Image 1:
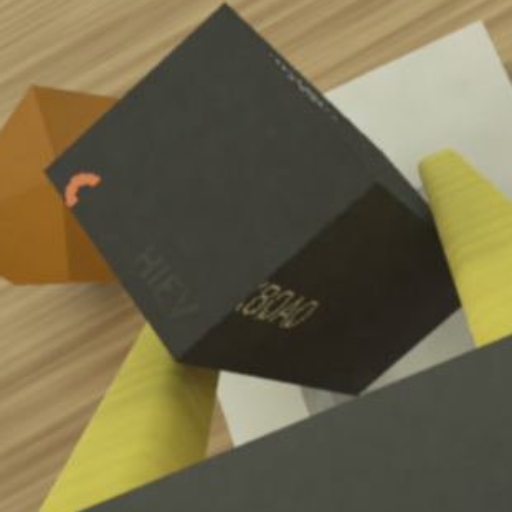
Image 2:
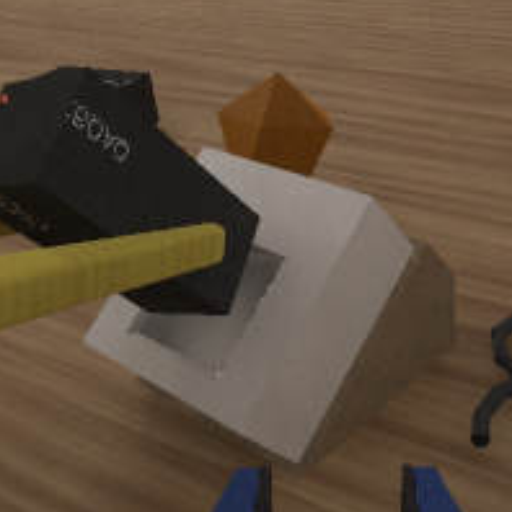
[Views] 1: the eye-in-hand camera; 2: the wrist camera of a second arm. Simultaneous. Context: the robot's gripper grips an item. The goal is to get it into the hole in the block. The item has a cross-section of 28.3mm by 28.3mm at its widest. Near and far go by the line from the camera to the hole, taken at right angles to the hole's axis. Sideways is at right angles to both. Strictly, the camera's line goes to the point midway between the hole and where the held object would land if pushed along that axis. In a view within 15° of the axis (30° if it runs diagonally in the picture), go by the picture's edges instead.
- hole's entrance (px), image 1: [391, 317]
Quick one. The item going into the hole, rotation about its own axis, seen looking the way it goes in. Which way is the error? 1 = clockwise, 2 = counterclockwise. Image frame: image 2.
2
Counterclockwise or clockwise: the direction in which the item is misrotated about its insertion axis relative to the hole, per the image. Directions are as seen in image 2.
counterclockwise
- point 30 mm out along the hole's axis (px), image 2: [132, 245]
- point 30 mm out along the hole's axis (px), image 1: [344, 283]
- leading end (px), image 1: [370, 271]
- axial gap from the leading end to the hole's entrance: 6.0 mm
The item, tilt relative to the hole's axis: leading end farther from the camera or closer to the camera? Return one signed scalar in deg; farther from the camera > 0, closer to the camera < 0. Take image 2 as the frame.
-4
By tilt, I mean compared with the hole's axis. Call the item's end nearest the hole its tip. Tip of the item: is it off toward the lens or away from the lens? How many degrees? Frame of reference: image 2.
Toward the lens, 4°
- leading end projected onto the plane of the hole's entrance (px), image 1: [379, 278]
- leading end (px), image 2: [204, 266]
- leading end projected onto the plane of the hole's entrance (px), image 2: [217, 275]
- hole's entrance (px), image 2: [203, 296]
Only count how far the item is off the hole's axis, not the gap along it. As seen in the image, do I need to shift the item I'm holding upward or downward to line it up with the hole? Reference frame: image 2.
downward
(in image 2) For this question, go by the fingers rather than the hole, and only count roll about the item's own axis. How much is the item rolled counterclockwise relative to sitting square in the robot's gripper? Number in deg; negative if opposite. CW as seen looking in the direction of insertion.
17
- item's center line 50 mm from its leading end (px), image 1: [248, 202]
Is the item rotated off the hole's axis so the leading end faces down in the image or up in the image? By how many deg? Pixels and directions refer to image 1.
up, 1°
